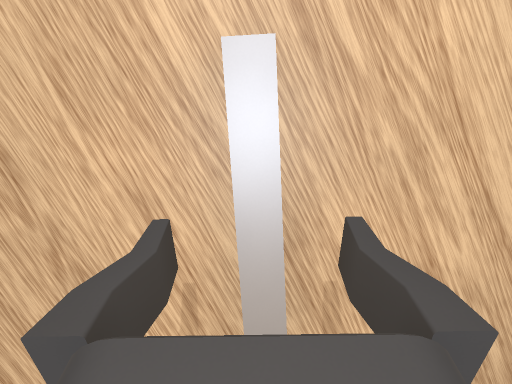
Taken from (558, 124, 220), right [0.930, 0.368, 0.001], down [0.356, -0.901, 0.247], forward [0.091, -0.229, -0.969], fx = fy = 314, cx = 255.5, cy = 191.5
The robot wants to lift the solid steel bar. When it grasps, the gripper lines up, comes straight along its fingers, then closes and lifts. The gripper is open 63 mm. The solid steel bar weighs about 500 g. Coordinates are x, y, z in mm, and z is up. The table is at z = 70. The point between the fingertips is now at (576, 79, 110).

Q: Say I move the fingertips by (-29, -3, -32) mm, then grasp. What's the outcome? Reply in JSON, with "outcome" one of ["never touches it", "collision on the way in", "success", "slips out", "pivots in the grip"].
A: {"outcome": "collision on the way in"}
